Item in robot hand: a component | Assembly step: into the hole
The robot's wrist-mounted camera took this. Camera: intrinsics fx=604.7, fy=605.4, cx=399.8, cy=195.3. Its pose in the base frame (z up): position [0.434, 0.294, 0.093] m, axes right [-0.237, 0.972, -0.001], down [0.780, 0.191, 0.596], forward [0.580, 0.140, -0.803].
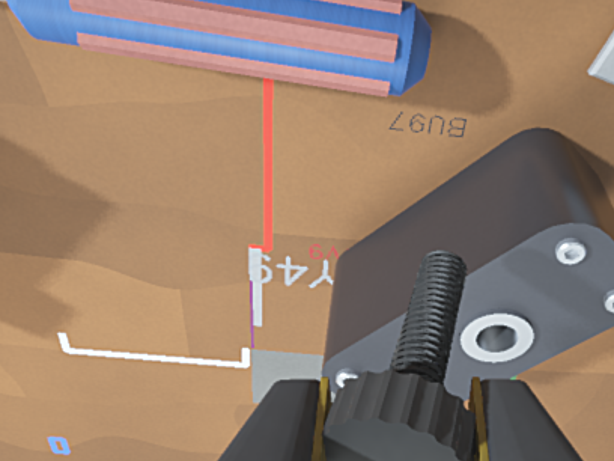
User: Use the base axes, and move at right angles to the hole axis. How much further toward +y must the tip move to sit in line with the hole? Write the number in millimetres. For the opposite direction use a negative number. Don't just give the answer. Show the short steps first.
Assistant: Move to the right ≈ 6.0 mm, along [-0.39, 0.92, 0.00]
Move away from the viewer ≈ 25.7 mm, along [0.92, 0.39, 0.00]
y: 6.0 × 0.92 + 25.7 × 0.39 = 15.5 mm
=> 15.5

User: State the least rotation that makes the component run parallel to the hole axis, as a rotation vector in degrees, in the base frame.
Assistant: [-13, -4, 0]

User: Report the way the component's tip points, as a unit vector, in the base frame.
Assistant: [-0.07, 0.22, -0.97]

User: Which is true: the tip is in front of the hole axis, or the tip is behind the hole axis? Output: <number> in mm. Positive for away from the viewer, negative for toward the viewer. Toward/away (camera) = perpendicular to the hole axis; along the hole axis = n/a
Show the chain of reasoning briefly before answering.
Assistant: Tip at (444, 266), hole at (497, 338)
Gap along the axis ≈ 8.9 mm
Pushed straight in, it lands at (440, 221)
Its miss has a component of 122.0 px toward the viewer
Scale that way ≈ 4.75 px/mm
Offset = 122.0 / 4.75 = 25.7 mm
=> -25.7

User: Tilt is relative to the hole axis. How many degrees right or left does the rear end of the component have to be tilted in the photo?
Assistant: 13° right.

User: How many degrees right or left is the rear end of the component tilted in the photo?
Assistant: 13° left.

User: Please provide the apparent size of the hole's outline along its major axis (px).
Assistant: 43 px

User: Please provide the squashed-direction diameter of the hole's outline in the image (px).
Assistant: 28 px

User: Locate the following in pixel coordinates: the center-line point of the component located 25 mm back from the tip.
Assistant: (397, 447)

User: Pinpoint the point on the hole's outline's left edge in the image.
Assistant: (475, 341)

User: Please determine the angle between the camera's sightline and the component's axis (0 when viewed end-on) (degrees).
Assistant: 44°

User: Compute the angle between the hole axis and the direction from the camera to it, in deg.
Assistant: 50°

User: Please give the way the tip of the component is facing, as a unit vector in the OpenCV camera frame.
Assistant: [0.23, -0.59, 0.77]
